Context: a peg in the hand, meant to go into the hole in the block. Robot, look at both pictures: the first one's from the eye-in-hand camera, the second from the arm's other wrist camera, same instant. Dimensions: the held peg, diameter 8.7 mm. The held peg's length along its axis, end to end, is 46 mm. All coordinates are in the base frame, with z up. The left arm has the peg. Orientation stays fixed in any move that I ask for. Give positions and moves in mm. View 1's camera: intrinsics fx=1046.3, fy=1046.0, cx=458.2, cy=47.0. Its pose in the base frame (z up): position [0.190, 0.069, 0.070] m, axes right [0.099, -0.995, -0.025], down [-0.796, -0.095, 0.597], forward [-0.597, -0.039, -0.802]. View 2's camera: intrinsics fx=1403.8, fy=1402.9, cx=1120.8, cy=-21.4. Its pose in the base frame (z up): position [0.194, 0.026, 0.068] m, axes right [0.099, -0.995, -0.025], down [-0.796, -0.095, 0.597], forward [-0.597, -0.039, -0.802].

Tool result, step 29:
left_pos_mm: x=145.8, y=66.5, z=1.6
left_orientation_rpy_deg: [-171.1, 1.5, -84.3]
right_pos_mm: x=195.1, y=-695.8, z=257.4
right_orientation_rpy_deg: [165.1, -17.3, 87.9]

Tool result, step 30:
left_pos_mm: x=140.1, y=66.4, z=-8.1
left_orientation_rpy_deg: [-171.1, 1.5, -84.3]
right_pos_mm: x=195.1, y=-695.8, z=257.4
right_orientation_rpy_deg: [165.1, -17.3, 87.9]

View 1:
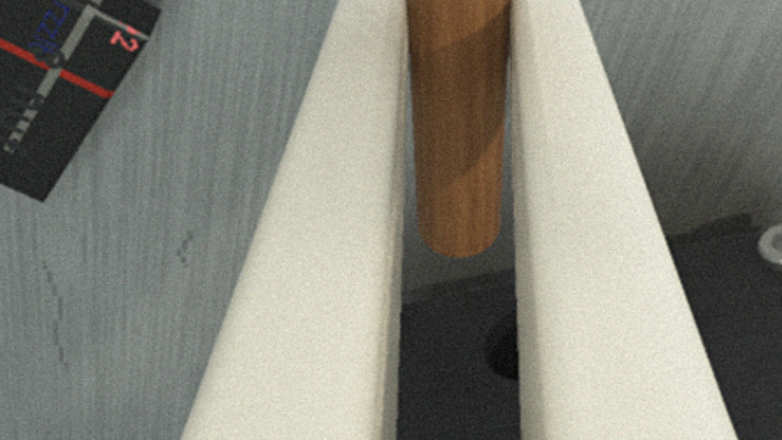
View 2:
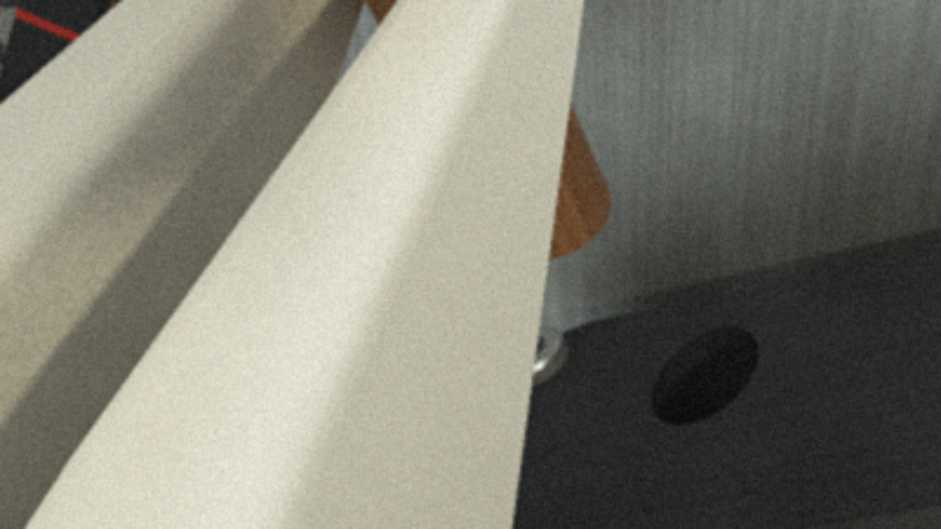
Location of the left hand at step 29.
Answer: x=145.8, y=66.5, z=1.6
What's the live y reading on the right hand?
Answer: -695.8 mm
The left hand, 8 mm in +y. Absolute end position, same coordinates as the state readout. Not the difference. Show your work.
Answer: Now at x=140.1, y=66.4, z=-8.1
Move by x=0.0, y=8.0, z=0.0
x: 140.1 + 0.0 = 140.1
y: 66.4 + 8.0 = 74.4
z: -8.1 + 0.0 = -8.1
=> x=140.1, y=74.4, z=-8.1
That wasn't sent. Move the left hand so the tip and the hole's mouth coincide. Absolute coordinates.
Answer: x=120.1, y=56.5, z=-9.1
